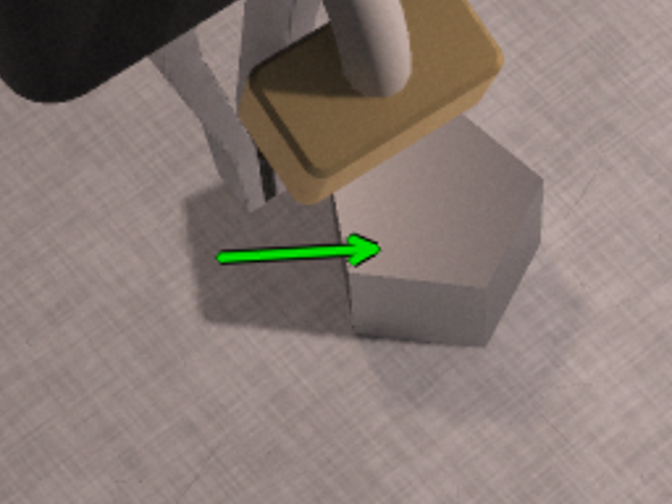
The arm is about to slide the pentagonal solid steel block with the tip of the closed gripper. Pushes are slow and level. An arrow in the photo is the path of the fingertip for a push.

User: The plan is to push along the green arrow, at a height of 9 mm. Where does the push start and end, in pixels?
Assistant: From [221, 257] to [373, 248]

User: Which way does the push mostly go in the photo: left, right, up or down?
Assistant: right

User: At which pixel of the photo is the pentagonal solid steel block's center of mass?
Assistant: [431, 230]

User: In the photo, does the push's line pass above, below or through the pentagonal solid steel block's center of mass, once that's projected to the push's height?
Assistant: Through it

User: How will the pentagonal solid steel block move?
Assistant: It slides along with almost no turn.
